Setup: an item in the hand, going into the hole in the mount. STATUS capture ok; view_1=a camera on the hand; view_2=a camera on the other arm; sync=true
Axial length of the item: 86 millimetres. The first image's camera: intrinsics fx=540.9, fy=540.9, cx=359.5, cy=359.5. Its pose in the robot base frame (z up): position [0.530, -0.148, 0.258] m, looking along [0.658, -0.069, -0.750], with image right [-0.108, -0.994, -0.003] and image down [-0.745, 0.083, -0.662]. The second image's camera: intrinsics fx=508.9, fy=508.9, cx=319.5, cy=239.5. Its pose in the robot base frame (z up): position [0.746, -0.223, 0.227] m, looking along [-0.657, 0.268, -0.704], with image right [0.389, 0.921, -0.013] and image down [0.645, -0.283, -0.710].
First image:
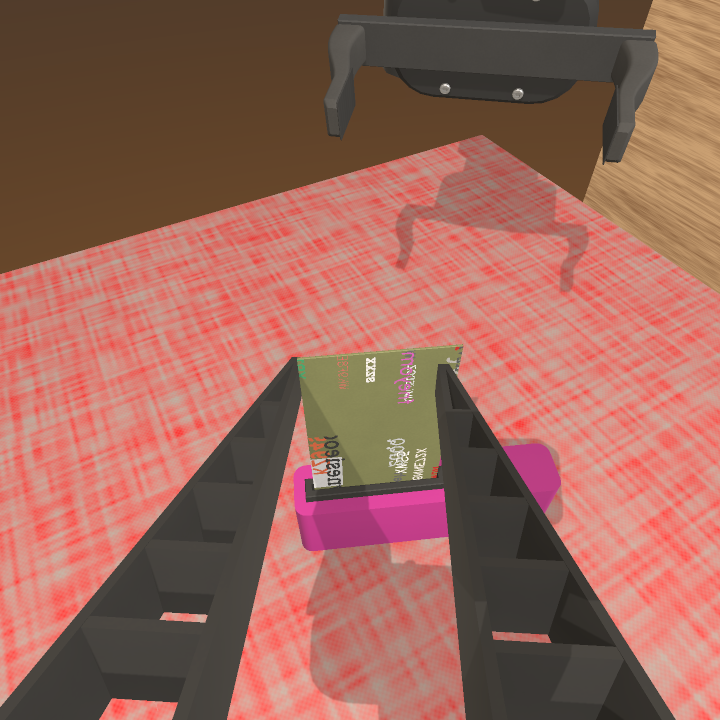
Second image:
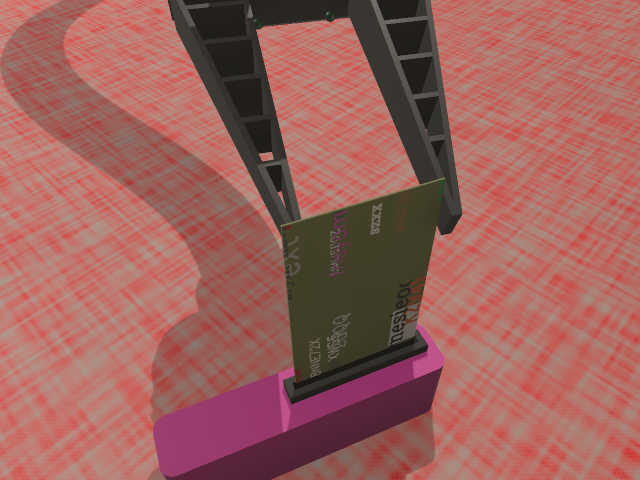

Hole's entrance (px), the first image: [375, 480]
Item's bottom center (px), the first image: [375, 482]
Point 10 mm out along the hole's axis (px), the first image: [375, 469]
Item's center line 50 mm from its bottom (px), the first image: [378, 416]
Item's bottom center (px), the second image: [356, 359]
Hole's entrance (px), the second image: [357, 361]
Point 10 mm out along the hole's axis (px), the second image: [358, 348]
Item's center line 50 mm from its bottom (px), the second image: [361, 280]
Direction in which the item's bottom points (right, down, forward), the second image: [0.01, 0.71, 0.70]
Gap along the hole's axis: 0.2 mm
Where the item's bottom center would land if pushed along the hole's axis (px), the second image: [356, 359]
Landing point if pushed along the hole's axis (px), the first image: [375, 483]
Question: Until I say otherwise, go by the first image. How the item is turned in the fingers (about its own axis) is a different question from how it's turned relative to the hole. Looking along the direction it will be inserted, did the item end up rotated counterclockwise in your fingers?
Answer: Yes
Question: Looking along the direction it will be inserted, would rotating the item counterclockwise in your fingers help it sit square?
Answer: No
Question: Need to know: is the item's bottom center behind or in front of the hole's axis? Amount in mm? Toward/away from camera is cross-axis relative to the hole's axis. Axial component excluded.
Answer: In front, 1.1 mm
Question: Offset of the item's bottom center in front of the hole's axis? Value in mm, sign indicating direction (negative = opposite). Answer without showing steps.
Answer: 1.1
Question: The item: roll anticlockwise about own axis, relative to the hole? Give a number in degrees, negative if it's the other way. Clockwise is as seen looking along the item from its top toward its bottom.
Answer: 0
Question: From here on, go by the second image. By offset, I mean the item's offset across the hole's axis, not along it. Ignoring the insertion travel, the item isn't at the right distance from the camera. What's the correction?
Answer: Bring it closer to the camera.
